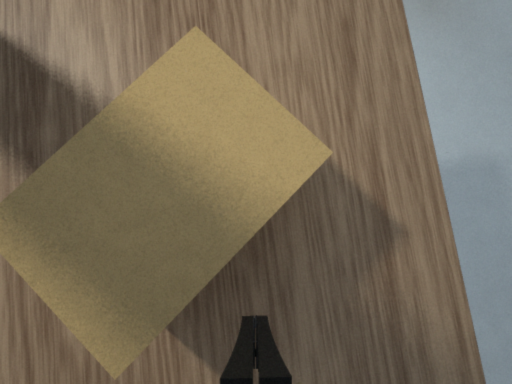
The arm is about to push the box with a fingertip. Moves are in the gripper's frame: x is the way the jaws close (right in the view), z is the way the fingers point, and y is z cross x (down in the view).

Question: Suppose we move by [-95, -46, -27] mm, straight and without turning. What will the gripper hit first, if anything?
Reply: The box

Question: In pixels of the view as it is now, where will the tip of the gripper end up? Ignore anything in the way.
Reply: [53, 278]

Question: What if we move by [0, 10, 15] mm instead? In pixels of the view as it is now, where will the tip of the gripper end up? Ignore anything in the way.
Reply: [255, 325]

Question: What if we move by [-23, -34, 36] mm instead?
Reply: [223, 252]

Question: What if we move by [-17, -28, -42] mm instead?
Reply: [214, 331]
